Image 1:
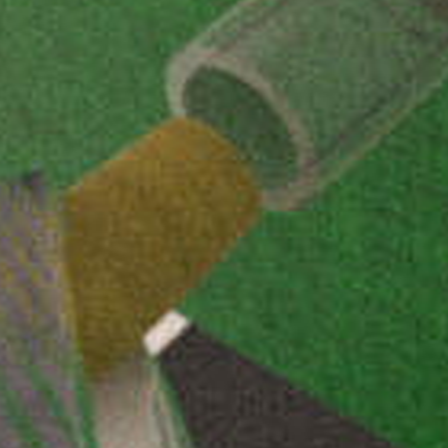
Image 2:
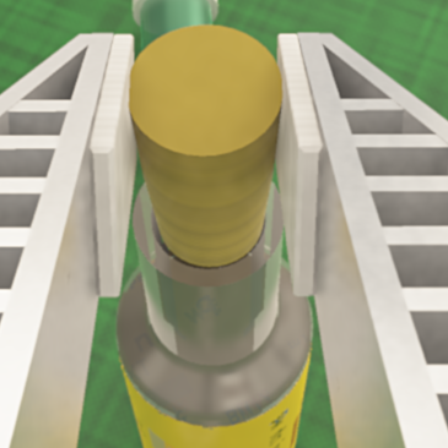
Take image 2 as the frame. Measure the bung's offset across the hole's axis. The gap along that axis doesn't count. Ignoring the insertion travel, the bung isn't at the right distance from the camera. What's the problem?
It's too close to the camera.
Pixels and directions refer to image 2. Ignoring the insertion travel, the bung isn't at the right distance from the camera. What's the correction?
Move it farther from the camera.
